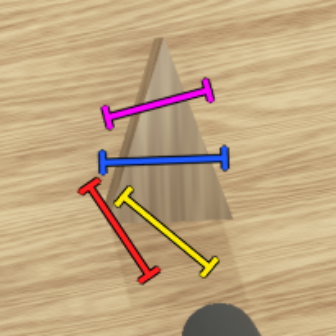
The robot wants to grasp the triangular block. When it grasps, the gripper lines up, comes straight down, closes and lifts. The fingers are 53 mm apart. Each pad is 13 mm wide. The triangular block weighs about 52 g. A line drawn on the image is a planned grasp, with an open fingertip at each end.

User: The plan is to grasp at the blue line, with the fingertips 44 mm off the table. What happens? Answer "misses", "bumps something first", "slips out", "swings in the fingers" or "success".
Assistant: misses
